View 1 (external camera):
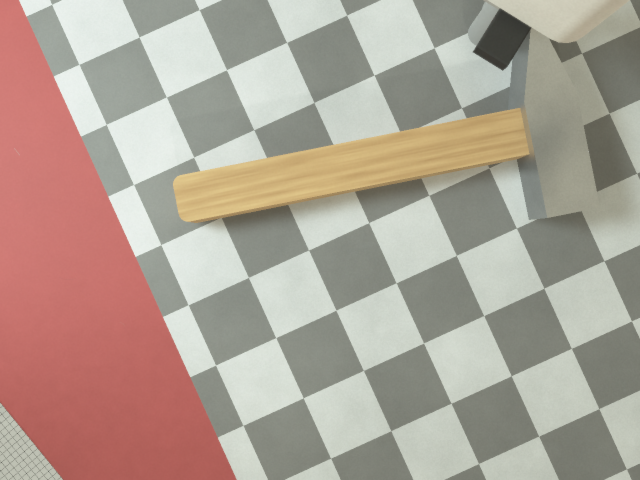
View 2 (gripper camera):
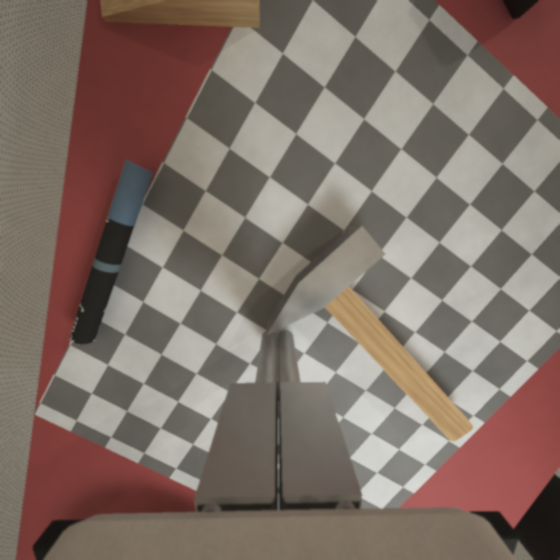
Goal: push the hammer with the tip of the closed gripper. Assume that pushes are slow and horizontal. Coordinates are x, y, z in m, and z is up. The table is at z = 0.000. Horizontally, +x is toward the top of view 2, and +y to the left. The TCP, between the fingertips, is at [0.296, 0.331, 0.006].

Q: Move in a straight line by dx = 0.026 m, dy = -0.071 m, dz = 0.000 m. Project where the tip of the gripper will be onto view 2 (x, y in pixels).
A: [367, 308]

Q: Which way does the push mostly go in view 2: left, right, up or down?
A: right

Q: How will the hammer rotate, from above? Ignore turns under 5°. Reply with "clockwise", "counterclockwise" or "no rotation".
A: counterclockwise
